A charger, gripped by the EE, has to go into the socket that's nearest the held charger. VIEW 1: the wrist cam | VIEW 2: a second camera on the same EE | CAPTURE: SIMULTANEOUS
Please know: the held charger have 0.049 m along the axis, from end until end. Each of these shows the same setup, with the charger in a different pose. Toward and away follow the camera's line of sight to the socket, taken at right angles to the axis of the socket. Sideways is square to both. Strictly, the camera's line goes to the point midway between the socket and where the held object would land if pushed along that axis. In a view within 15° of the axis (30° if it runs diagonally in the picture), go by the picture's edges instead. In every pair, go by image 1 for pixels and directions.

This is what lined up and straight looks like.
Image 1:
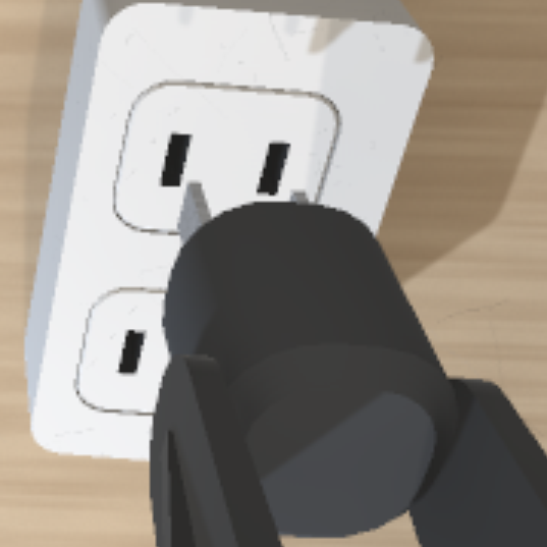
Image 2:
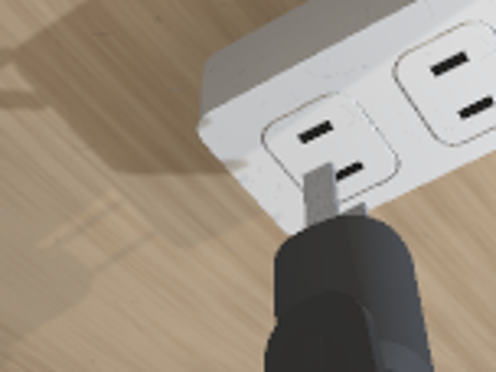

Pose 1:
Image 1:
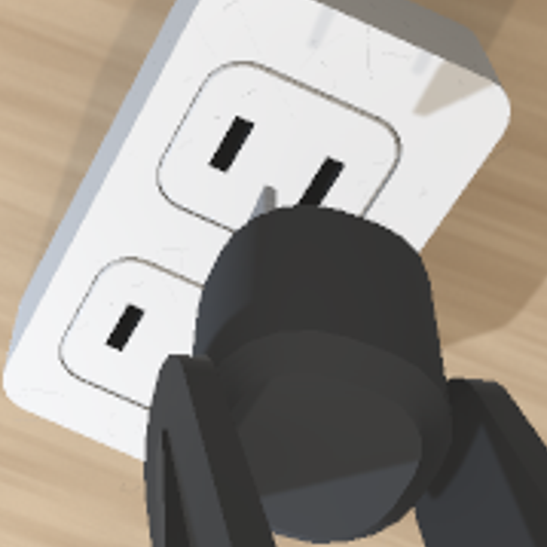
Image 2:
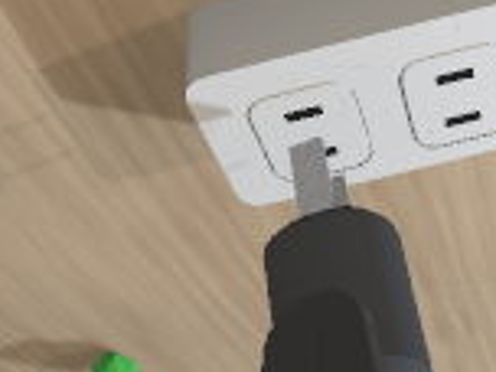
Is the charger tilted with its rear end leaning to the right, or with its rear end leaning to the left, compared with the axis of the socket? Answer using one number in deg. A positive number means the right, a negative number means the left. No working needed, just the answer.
-3

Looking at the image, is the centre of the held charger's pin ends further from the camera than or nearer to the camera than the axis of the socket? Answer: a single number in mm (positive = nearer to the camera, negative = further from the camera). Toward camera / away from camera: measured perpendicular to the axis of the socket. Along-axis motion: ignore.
-3.8

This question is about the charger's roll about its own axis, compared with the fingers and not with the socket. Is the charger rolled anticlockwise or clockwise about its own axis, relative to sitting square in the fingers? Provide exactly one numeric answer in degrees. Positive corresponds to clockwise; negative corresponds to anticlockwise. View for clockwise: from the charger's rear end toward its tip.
10

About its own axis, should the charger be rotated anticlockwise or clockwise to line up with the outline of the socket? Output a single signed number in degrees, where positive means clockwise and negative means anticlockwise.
6

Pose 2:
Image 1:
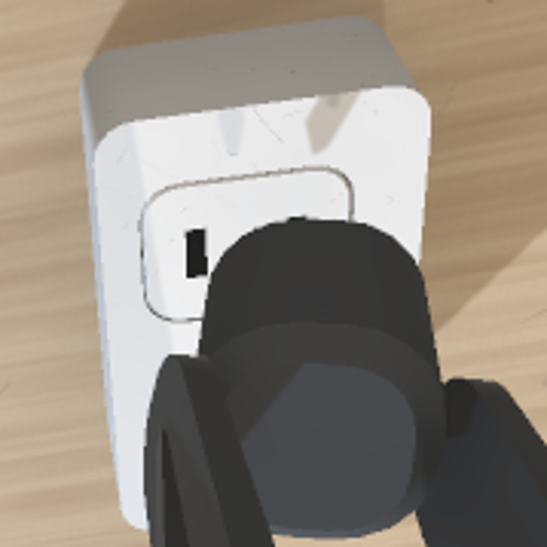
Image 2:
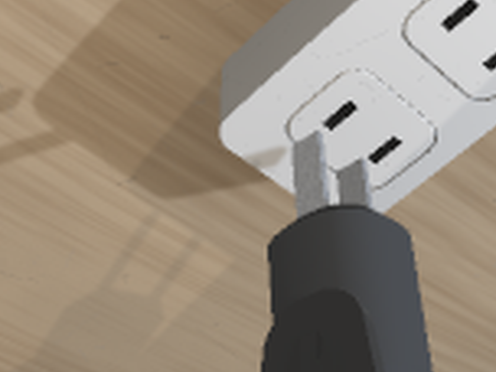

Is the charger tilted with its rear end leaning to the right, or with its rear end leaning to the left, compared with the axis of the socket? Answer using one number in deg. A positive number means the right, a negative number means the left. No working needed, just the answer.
-8

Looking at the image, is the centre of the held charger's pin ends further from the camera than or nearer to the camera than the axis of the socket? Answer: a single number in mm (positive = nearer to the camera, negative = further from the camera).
1.5

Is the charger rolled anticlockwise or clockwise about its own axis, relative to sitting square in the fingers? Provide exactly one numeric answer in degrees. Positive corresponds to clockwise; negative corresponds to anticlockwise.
-10

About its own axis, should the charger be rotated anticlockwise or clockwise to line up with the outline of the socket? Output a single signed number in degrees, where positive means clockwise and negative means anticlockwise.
-3

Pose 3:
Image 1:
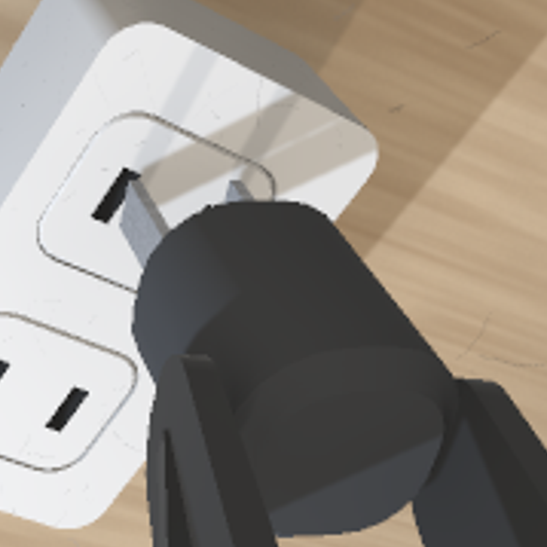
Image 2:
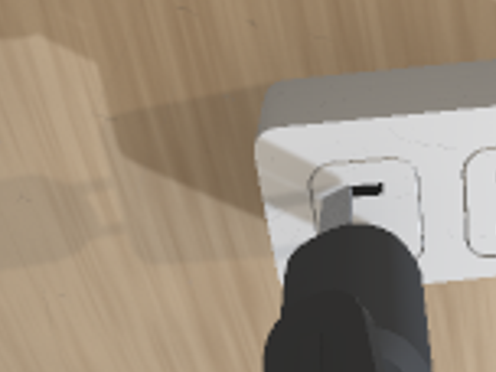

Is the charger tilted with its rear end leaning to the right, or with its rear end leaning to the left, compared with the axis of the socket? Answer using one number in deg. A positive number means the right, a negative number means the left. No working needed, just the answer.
0

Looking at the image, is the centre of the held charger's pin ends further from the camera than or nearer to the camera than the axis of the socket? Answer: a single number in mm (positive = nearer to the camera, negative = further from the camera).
0.4

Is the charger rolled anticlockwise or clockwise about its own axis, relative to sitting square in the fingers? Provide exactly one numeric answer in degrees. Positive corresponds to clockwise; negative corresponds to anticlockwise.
0

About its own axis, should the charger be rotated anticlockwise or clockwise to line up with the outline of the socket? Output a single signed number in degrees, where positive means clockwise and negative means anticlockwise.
24

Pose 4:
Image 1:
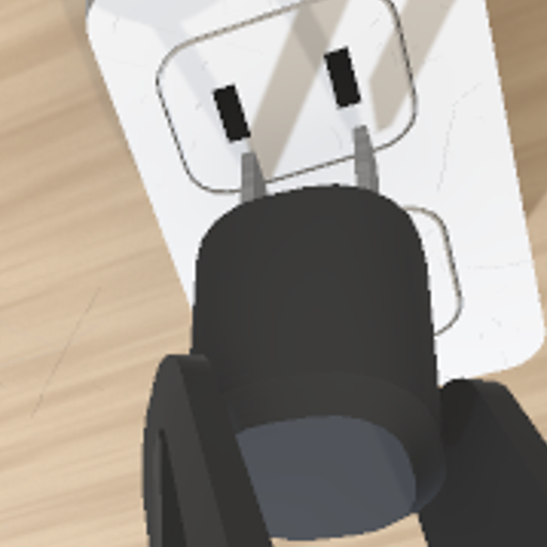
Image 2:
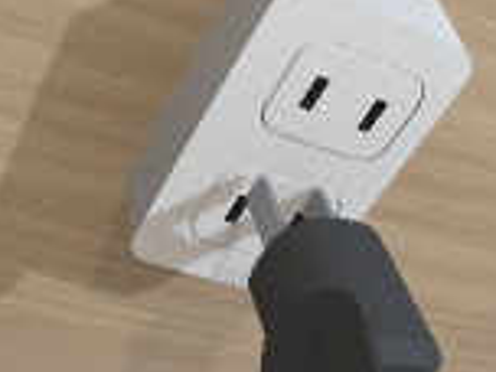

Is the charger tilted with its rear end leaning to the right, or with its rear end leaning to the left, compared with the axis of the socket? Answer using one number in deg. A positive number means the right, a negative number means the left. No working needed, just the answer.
-7

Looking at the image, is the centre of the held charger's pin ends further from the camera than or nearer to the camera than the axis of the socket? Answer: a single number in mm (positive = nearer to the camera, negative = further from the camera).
-8.2

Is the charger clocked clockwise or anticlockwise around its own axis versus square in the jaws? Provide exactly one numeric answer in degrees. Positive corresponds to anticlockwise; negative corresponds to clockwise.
29

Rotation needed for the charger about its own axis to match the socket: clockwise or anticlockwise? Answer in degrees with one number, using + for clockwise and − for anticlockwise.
0
